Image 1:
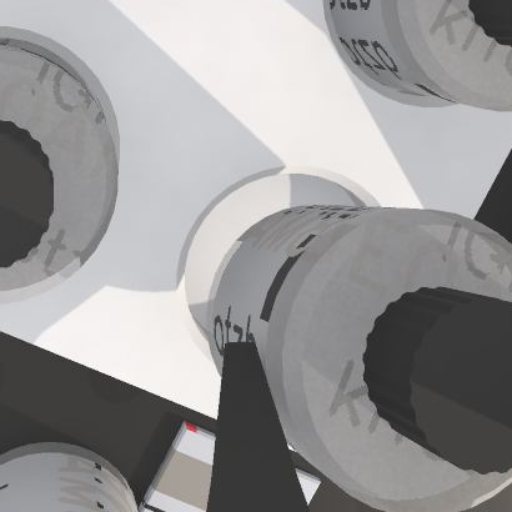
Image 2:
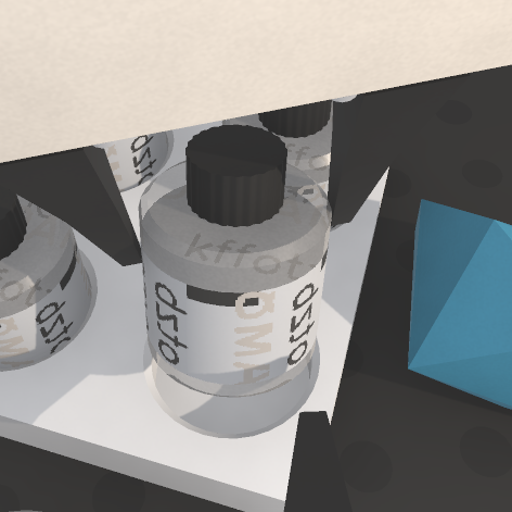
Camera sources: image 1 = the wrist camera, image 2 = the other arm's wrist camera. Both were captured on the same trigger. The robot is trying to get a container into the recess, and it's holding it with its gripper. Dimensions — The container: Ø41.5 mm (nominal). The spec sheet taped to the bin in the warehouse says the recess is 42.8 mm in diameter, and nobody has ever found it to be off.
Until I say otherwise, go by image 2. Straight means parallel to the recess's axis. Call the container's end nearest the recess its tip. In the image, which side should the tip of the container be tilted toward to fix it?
Right
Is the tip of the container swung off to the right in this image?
No.
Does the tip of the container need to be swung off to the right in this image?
Yes.
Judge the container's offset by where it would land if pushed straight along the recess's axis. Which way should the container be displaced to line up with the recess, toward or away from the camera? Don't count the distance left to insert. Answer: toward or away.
away
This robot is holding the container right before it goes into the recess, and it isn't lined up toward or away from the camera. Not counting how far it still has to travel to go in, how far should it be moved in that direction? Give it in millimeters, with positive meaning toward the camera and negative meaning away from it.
-2.6 mm
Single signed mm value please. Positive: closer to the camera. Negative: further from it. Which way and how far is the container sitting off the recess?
2.6
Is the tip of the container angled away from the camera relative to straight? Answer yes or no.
no
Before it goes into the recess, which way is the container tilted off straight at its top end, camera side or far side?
Far side
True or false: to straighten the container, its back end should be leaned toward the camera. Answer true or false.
true
